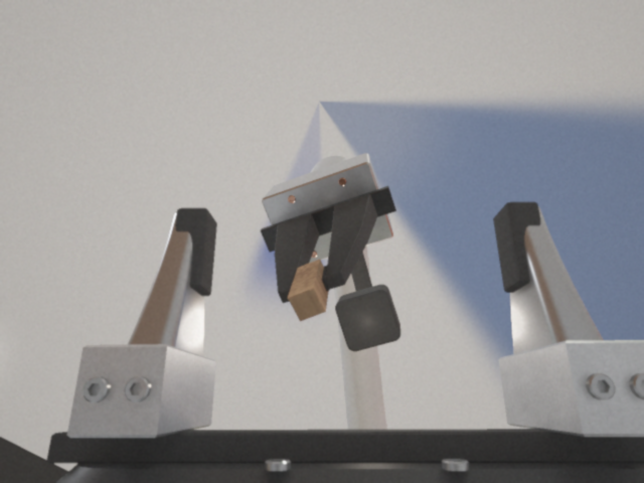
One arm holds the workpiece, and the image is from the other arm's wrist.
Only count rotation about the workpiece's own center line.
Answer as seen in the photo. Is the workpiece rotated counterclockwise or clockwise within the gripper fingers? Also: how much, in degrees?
5° counterclockwise
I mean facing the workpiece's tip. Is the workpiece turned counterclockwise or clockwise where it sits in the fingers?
Counterclockwise
